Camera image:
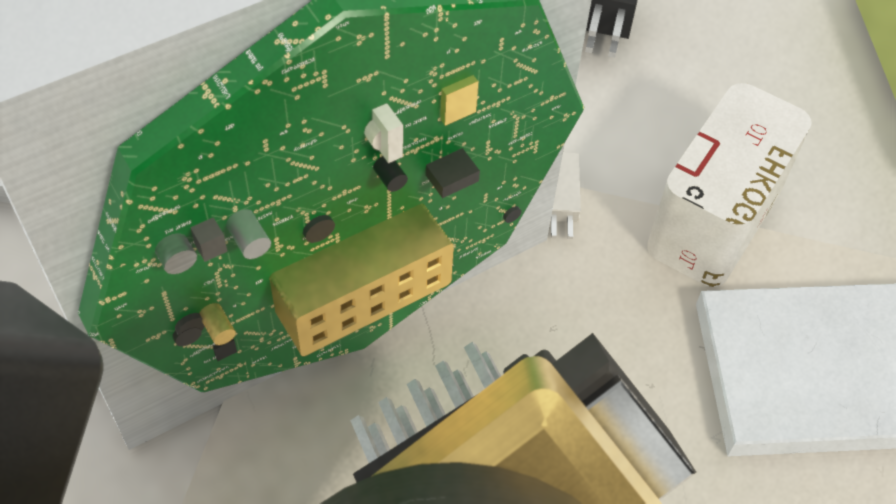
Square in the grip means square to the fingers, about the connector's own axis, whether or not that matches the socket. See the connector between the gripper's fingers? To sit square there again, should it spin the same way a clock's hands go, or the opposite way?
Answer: It should spin the same way as a clock's hands, by 2°.
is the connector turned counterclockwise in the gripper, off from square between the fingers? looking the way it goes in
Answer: yes
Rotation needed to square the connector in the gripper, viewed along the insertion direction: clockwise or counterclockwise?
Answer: Clockwise
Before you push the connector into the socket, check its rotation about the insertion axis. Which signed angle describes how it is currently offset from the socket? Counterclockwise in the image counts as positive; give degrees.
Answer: +28°
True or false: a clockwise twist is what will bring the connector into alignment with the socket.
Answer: True
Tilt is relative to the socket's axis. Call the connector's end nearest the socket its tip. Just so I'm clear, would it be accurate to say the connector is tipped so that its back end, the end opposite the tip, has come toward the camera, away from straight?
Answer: Yes
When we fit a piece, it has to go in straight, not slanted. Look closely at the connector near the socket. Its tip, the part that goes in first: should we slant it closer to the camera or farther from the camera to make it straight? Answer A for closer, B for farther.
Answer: A
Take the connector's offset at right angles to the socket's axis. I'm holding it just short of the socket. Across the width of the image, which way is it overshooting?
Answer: To the left.
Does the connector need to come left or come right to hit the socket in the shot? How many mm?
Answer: Right, 2.7 mm
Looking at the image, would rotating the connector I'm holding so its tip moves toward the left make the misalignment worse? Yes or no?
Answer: No
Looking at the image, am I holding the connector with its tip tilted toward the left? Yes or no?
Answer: No
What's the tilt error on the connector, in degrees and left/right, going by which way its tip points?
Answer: 7° right
